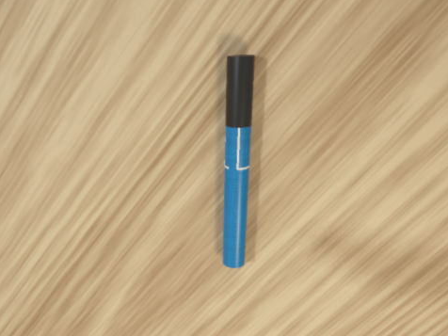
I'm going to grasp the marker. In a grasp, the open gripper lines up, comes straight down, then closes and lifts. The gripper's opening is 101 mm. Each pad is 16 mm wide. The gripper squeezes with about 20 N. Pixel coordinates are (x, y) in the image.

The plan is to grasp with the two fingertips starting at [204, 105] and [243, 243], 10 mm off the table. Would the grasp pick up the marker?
No
